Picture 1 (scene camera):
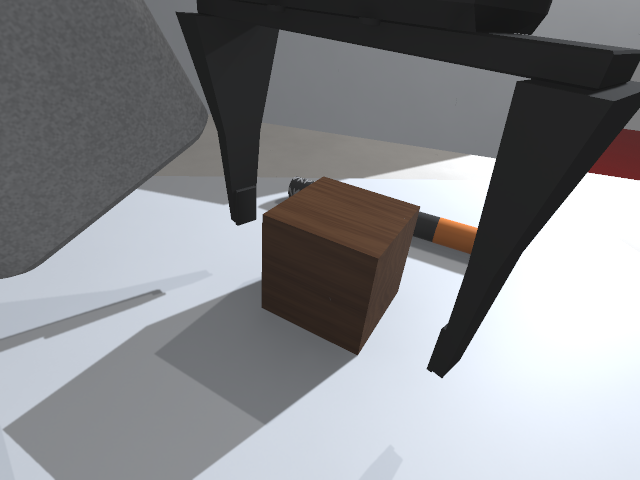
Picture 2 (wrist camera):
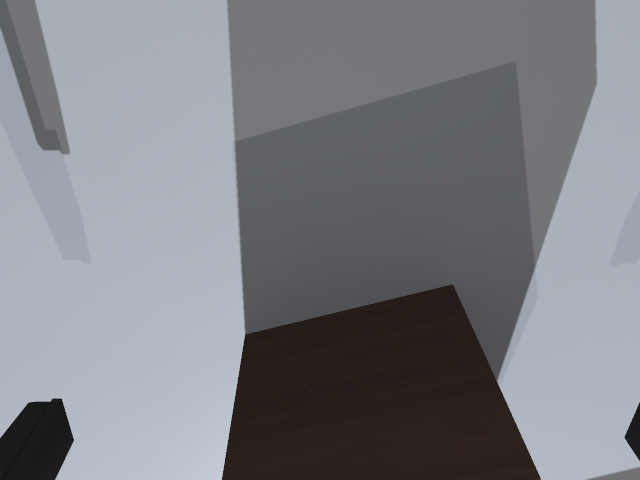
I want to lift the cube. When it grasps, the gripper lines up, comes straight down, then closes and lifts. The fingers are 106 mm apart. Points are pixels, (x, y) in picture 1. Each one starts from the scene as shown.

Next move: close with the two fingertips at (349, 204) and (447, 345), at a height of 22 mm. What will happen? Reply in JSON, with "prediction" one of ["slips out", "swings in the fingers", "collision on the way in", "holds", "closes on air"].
{"prediction": "slips out"}

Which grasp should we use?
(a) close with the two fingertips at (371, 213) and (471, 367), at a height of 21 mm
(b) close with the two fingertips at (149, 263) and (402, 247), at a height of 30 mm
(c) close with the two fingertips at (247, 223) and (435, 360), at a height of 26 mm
(c)

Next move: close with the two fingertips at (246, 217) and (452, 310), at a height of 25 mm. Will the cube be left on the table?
No.
